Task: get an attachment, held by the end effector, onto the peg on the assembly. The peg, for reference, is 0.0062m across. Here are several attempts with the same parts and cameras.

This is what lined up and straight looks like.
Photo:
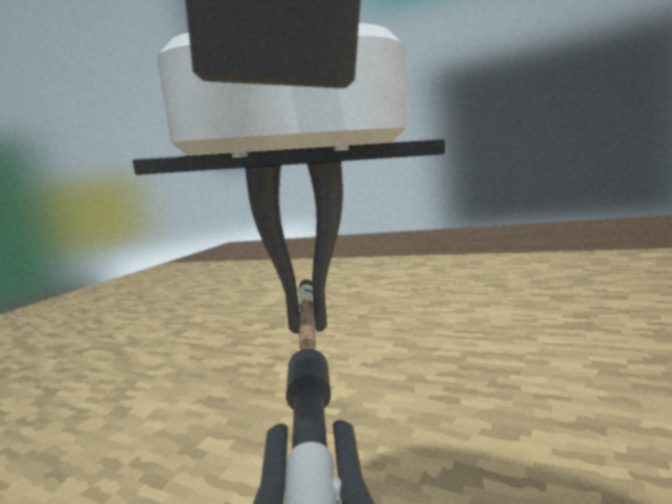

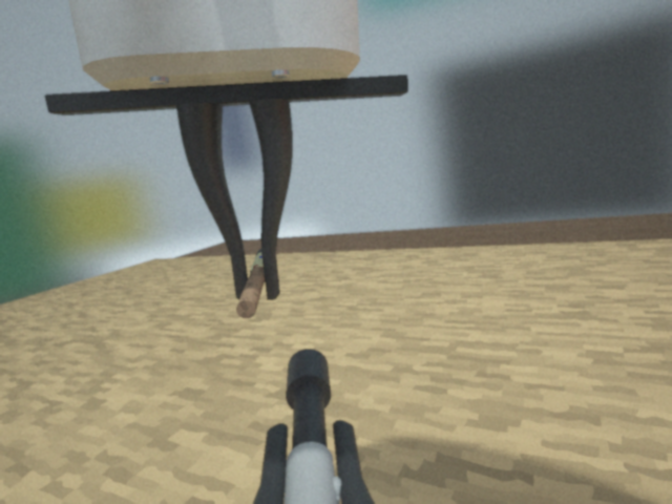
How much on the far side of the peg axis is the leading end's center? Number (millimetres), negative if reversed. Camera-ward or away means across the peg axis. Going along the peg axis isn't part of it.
17.5

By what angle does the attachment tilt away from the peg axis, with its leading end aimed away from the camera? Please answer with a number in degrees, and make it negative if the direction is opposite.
0
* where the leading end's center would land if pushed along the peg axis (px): [307, 366]

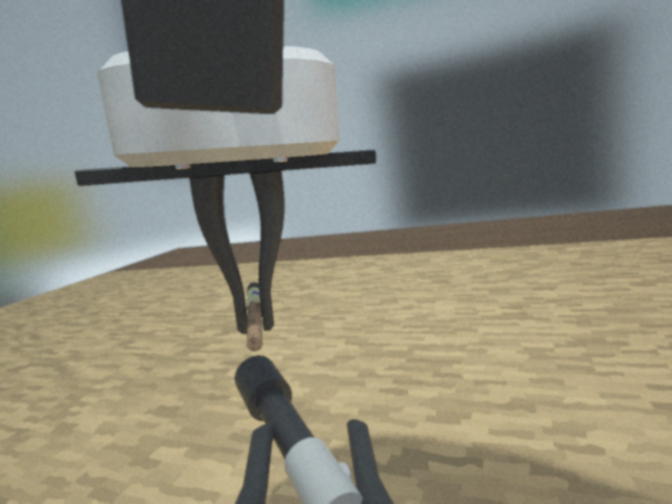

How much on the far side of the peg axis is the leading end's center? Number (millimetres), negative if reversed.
-3.5

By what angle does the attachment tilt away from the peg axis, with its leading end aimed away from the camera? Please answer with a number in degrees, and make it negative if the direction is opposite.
1
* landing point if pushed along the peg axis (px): [254, 336]

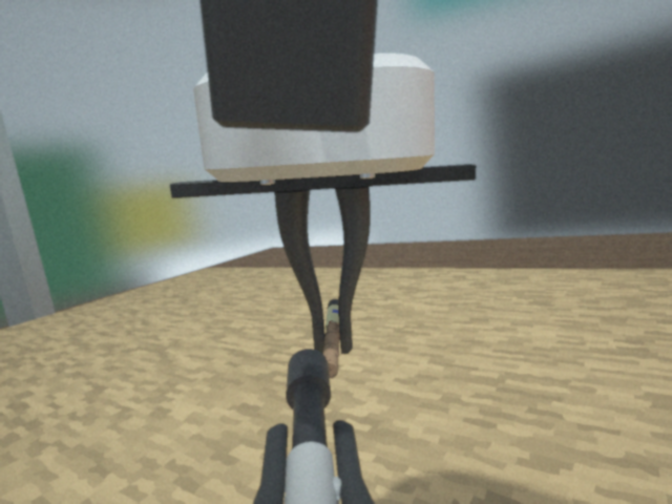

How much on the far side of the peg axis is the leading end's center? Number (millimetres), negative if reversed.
-7.8

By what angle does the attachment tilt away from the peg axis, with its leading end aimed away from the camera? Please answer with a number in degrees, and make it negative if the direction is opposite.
0
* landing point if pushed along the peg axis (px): [311, 349]

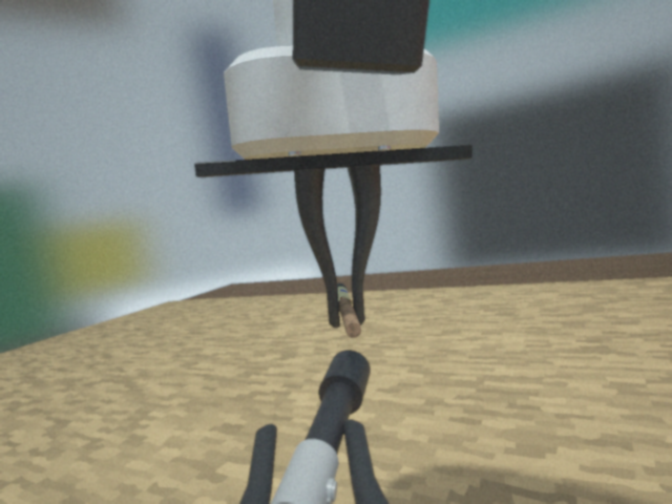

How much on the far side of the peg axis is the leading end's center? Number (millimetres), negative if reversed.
2.6

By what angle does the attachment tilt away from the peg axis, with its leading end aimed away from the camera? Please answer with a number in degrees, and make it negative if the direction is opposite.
0
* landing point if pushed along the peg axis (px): [343, 340]

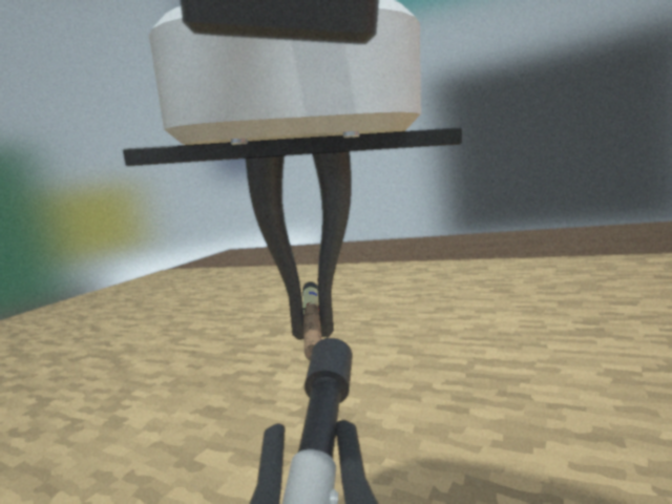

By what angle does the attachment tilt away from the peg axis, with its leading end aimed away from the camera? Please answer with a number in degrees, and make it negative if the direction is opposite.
-9
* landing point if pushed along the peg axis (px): [332, 351]

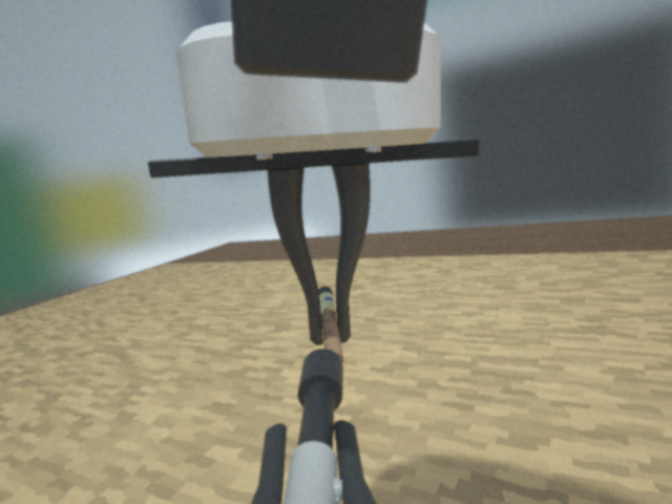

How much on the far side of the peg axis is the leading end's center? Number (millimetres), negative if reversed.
-0.6

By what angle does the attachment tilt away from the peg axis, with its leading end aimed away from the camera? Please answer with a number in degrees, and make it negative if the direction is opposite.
1
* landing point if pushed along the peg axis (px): [322, 360]

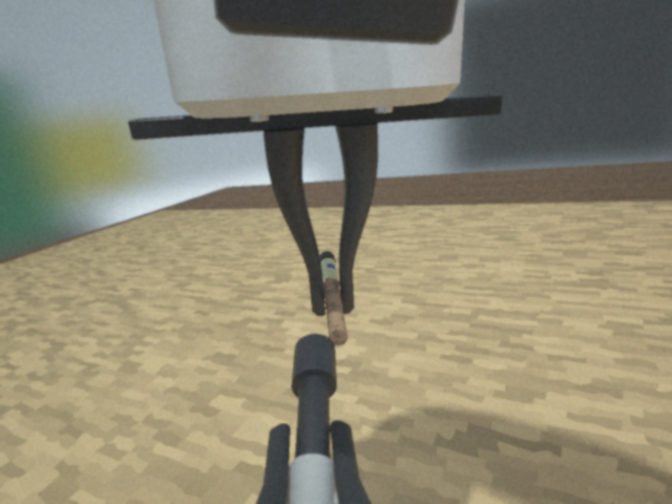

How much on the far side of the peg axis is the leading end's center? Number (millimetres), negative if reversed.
2.8

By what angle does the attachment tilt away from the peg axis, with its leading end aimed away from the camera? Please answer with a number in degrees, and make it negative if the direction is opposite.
-4
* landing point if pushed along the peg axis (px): [314, 347]
